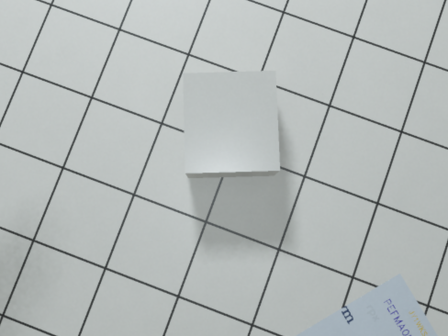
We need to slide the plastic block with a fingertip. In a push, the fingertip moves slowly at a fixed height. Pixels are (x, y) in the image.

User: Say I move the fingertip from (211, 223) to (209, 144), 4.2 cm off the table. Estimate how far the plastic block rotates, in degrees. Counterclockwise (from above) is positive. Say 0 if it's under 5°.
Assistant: -24
